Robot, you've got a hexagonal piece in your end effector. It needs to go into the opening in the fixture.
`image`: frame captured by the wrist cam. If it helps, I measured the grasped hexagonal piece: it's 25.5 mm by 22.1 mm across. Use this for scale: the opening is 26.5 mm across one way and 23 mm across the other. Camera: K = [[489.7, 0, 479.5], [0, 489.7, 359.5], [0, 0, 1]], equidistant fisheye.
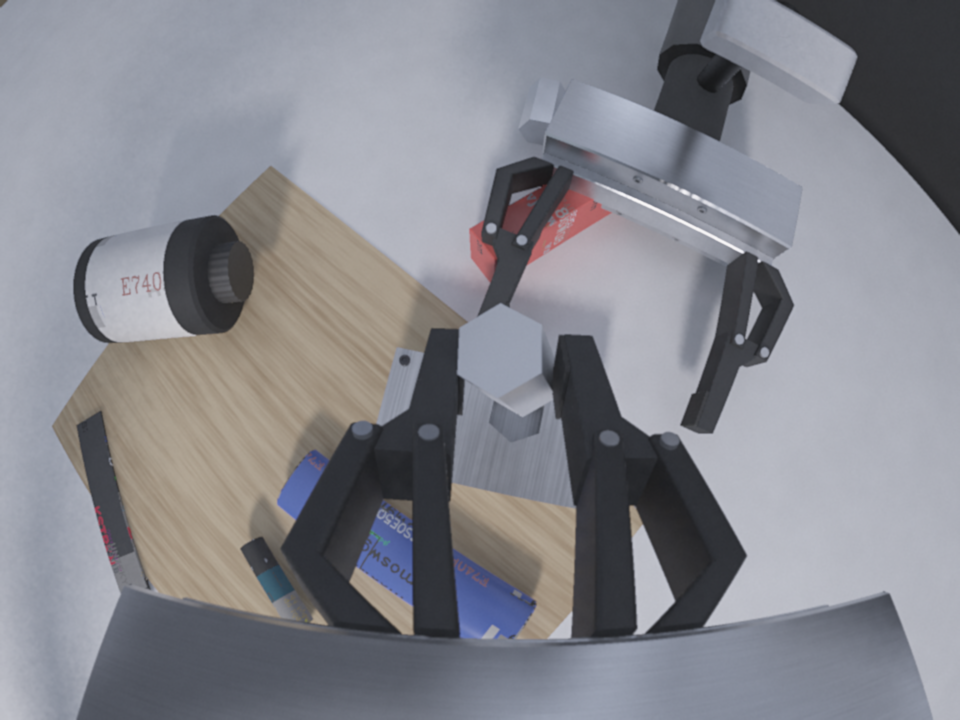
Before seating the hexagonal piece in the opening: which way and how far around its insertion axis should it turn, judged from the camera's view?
clockwise 10°
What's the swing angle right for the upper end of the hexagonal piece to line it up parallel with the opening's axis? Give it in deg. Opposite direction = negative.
13
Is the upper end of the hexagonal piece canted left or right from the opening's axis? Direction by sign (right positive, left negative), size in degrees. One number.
-13
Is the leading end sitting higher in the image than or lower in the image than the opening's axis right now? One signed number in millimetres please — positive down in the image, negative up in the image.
-3.4
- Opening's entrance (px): [517, 413]
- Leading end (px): [523, 379]
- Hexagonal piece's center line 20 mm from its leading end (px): [513, 366]
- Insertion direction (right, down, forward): [0.01, 0.26, 0.97]
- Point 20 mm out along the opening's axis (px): [520, 406]
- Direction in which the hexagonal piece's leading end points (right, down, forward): [0.24, 0.23, 0.94]
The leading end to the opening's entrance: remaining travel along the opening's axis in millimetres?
Can't tell exactly when looking along the axis: about 50 to 73 mm. A side view would help.
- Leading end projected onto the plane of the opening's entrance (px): [513, 406]
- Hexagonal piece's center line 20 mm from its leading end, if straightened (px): [528, 364]
